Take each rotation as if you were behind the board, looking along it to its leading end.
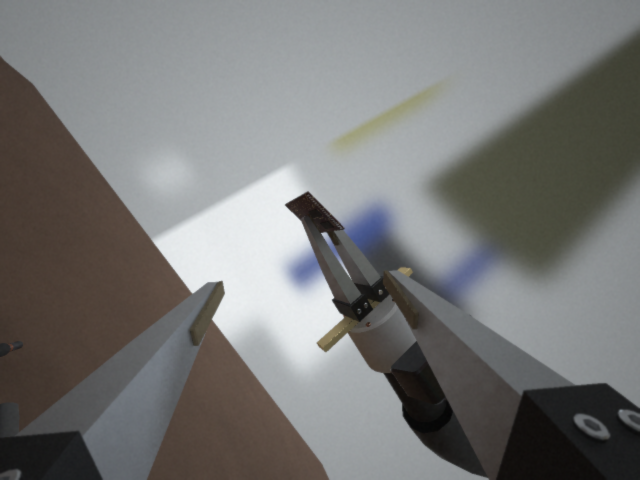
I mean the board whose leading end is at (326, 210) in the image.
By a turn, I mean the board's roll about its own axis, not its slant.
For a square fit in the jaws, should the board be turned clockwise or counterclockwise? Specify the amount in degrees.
16 degrees counterclockwise
